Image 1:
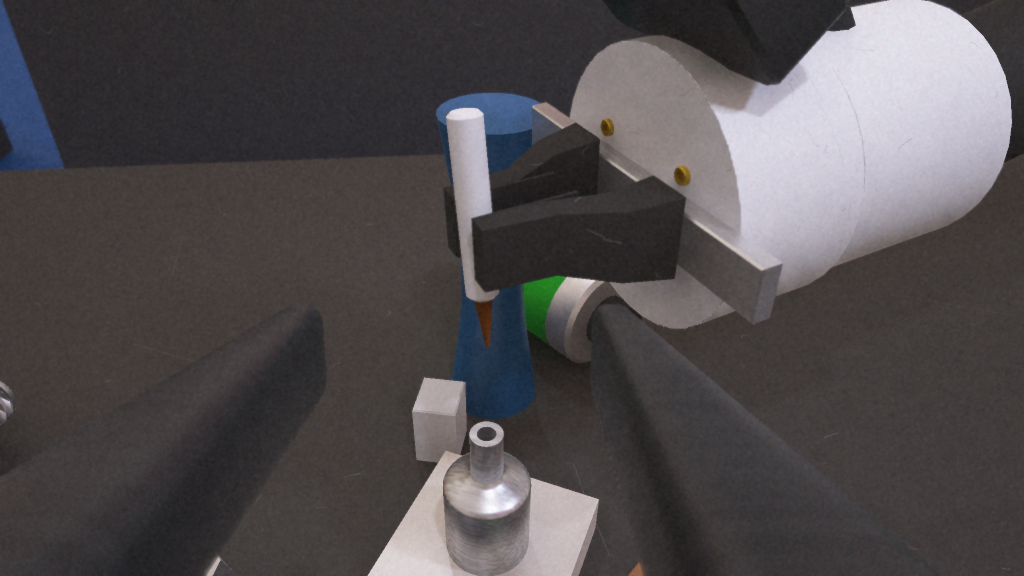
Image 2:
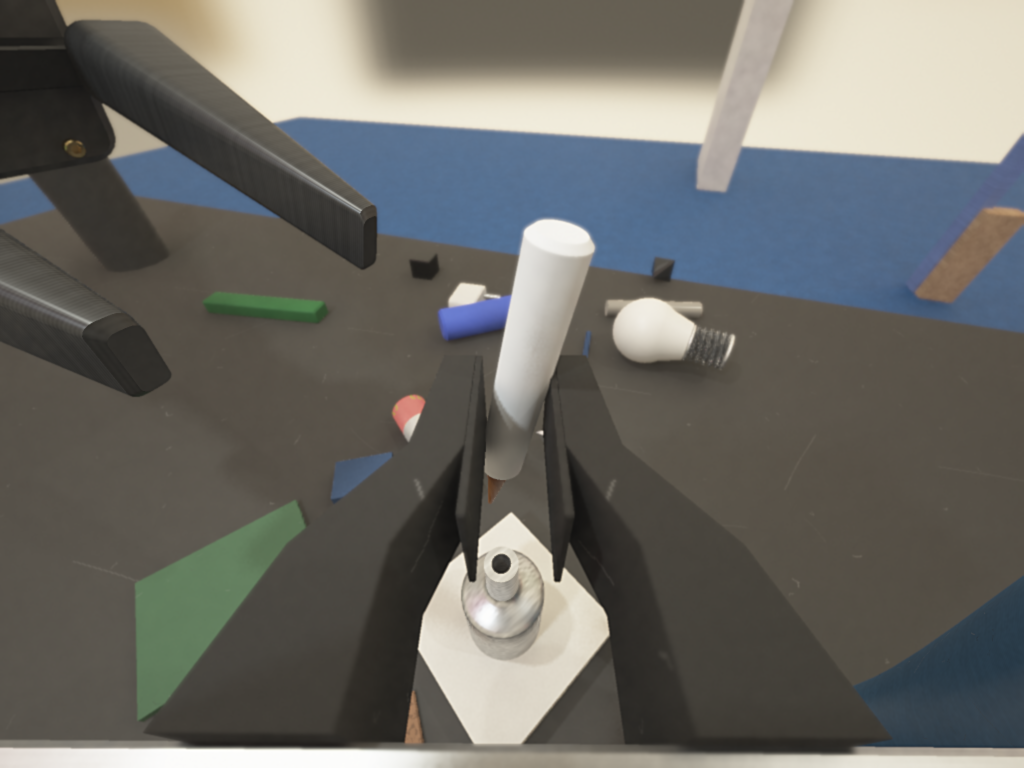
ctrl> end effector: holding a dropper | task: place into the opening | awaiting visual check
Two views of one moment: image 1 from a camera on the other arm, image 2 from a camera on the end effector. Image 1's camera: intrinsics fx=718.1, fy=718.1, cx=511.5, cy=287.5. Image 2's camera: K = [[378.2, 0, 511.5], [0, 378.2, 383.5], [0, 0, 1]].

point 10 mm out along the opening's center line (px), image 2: (500, 549)
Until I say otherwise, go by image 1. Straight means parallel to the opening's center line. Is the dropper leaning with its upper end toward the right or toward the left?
Its upper end is leaning toward the left.
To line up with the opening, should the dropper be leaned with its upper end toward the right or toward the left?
Its upper end should be leaned toward the right.
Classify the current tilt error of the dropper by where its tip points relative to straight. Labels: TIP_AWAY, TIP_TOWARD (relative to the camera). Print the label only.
TIP_TOWARD
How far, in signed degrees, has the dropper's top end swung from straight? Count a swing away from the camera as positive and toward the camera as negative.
+9°
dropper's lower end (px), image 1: (487, 346)
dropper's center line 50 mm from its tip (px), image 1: (469, 166)
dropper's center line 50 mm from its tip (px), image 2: (537, 323)
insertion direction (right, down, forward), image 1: [-0.01, 0.82, 0.57]
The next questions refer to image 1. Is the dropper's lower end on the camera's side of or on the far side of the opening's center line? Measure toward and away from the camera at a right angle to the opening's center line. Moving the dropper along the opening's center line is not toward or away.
camera's side
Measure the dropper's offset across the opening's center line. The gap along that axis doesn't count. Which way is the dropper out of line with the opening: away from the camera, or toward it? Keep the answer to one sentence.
It is out of line toward the camera.
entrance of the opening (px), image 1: (486, 433)
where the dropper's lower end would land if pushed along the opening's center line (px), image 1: (488, 437)
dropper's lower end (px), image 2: (490, 501)
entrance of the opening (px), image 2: (501, 563)
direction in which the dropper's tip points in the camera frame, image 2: [-0.17, 0.72, 0.67]
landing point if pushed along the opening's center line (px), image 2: (495, 563)
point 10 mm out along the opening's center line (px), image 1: (486, 409)
